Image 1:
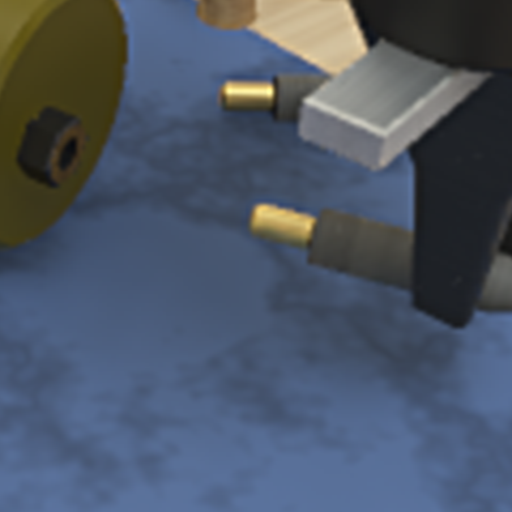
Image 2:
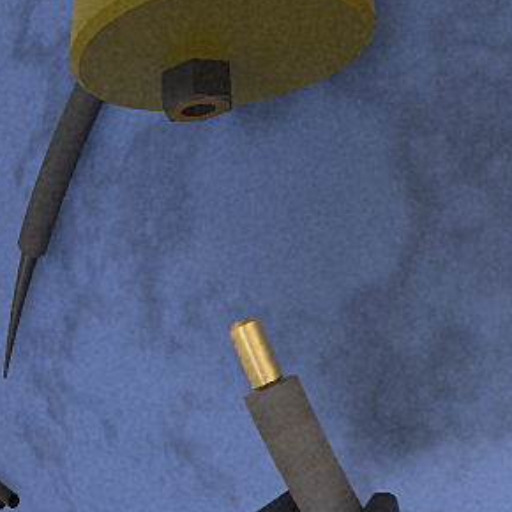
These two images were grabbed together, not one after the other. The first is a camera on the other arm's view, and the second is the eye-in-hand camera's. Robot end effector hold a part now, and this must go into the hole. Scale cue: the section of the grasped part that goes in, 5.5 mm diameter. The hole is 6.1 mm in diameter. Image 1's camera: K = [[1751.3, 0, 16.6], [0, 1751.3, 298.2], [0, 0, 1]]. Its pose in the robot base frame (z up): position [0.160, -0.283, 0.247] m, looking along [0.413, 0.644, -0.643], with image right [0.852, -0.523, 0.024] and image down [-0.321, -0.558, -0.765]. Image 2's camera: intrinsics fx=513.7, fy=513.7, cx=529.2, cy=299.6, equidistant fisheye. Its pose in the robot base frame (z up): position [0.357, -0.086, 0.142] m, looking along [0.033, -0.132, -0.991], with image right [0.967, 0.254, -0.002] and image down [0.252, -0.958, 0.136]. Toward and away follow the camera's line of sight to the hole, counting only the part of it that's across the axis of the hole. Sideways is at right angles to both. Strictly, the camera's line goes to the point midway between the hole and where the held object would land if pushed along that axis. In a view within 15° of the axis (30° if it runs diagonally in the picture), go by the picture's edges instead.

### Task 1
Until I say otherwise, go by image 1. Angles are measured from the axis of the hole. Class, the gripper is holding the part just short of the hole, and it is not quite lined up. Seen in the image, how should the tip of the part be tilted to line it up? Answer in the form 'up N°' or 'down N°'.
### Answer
up 7°
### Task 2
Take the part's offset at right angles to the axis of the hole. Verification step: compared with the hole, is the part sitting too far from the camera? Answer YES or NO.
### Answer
YES
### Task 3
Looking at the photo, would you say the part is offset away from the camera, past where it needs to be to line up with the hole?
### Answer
Yes
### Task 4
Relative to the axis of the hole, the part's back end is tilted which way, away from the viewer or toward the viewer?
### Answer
Away
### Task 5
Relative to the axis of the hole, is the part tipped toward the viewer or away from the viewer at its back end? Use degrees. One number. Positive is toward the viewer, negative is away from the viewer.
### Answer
-9
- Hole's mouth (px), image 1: (67, 154)
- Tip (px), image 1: (251, 218)
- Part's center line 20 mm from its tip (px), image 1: (370, 250)
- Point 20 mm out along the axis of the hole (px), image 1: (167, 195)
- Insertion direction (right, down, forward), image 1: [-0.82, -0.38, 0.42]
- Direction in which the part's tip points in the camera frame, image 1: [-0.92, -0.27, 0.28]
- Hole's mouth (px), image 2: (198, 110)
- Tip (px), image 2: (242, 320)
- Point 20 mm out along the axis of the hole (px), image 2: (211, 232)
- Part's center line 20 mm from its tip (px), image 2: (294, 437)
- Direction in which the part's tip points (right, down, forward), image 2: [-0.36, -0.93, -0.13]
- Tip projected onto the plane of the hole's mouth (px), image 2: (212, 105)
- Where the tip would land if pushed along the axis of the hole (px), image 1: (76, 146)
